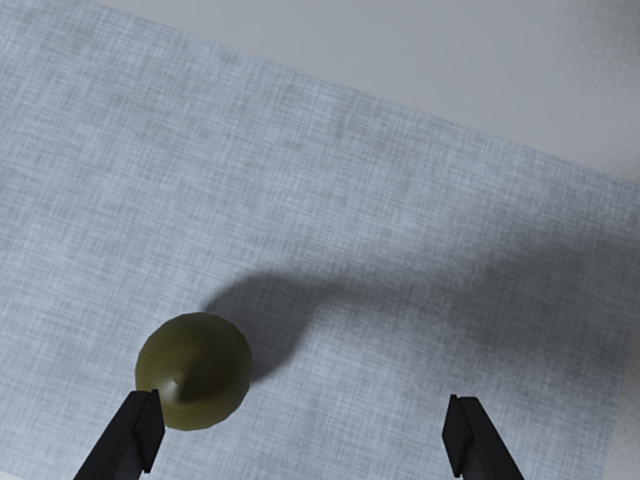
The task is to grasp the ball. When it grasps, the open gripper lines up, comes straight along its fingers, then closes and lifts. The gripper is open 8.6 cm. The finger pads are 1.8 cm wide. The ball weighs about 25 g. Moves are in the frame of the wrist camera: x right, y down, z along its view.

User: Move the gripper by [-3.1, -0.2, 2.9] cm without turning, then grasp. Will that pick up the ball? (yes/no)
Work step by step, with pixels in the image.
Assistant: Open fingertips: [107, 374] and [339, 378]
Their height above the table: 2.6 cm
Way in: clear.
The fingers overlap it by 1.7 cm from their tips.
Width at the pads: 4.1 cm
Once gripped, the pads press on it about 15° from head-on.
Weight: about 25 g
Center of mass: [196, 369]
The pads can hold that.
Answer: yes
